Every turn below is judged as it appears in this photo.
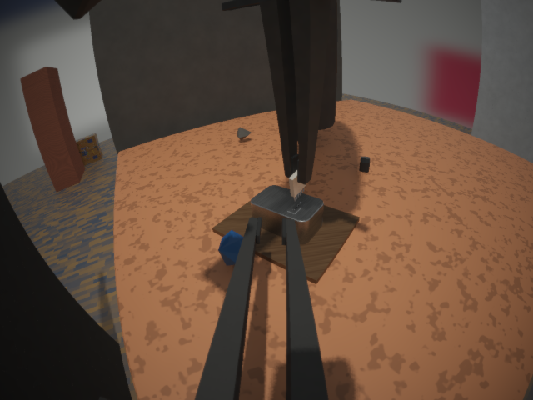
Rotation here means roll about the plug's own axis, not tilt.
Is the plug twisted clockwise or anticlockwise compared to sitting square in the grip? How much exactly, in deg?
0°
